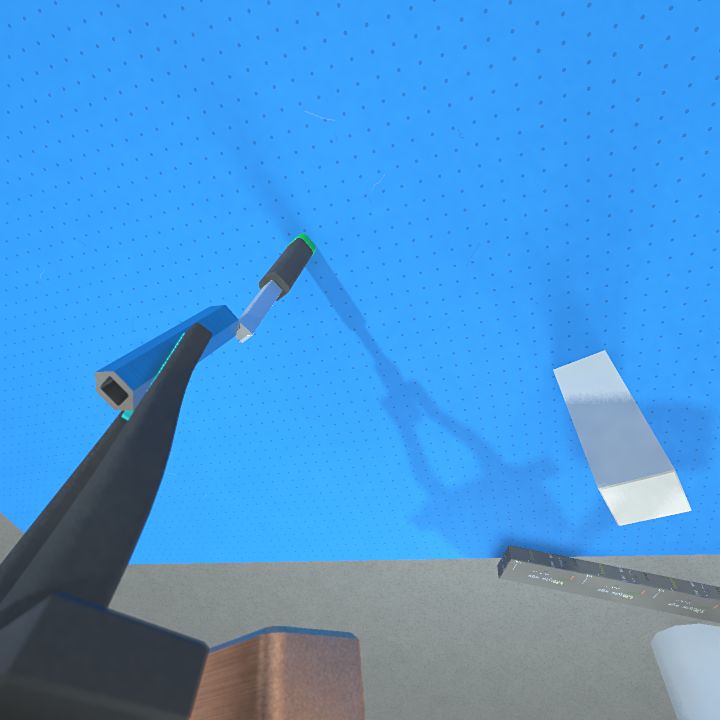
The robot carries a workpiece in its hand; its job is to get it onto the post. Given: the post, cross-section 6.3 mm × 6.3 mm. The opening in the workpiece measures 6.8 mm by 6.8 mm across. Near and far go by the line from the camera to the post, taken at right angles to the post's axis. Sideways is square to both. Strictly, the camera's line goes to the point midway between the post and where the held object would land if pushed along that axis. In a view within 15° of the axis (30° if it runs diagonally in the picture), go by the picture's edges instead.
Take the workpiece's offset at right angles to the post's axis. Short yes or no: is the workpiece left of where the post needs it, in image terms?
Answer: Yes
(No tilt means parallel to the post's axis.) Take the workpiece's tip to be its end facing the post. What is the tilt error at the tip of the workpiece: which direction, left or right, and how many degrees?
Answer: Right, 12°
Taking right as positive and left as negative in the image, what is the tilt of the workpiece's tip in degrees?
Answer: 12°
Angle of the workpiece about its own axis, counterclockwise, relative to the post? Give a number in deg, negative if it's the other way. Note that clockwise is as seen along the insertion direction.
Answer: +3
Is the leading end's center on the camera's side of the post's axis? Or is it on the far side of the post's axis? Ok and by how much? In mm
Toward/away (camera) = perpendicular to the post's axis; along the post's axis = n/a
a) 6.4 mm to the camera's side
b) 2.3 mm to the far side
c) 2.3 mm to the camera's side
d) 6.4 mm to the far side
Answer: c
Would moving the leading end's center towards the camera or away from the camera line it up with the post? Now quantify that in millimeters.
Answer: Away, 2.3 mm
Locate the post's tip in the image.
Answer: (239, 335)
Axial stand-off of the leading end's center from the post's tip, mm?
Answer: 1.4 mm
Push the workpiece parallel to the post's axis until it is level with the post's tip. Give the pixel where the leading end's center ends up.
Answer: (225, 318)
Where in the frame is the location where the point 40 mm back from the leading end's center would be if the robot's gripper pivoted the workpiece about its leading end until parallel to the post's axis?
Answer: (163, 394)
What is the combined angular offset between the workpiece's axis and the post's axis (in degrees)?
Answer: 12°
